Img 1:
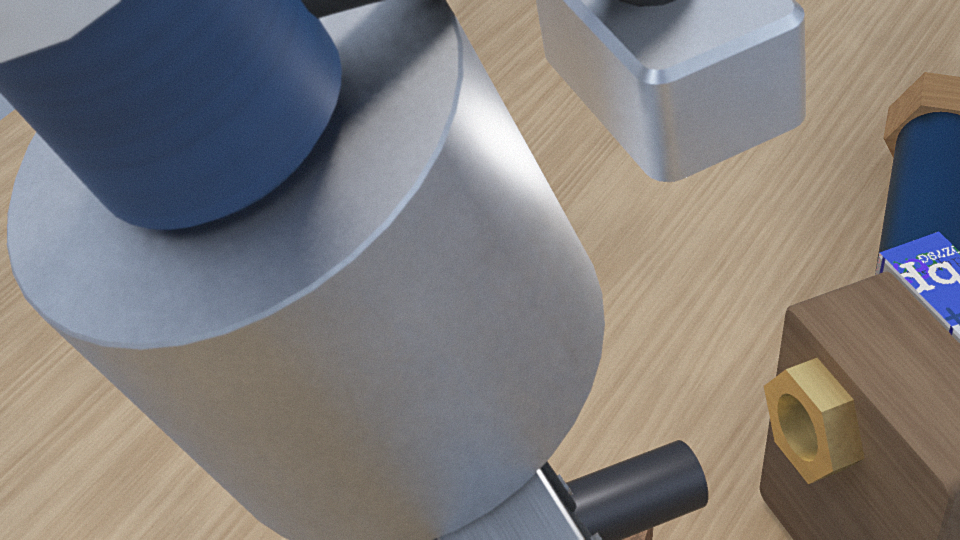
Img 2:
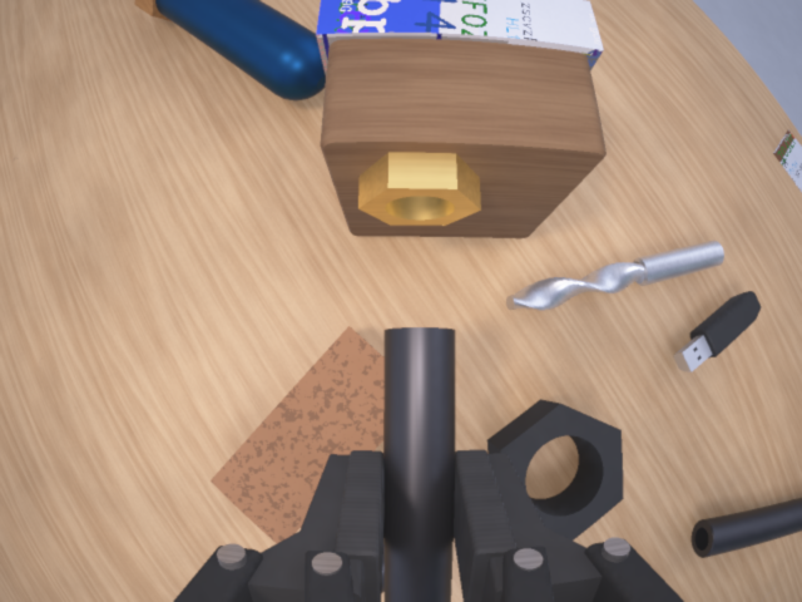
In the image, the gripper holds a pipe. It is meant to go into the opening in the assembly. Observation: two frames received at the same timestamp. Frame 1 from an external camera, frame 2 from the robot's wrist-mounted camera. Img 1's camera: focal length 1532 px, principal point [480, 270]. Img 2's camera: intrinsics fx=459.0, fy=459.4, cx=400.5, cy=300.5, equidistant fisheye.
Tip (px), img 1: [690, 473]
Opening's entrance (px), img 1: [797, 427]
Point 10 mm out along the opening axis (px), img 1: [757, 442]
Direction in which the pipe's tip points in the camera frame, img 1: [0.91, -0.30, 0.29]
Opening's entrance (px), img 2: [420, 208]
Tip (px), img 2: [419, 330]
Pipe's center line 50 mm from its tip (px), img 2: [418, 554]
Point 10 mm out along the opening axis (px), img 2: [420, 252]
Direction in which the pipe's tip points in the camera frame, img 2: [0.00, -0.99, 0.14]
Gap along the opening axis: 0.0267 m
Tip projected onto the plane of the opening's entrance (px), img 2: [419, 211]
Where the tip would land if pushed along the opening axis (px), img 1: [796, 432]
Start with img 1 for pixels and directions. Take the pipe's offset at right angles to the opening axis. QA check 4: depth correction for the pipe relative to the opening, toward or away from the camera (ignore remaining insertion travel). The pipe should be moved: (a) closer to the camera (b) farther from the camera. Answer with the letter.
a
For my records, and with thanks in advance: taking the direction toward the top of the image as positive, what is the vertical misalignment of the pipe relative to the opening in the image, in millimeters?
-0.9 mm
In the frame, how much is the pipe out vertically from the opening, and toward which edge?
0.9 mm, toward the bottom edge
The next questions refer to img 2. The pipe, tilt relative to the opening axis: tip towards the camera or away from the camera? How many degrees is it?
0.0 degrees
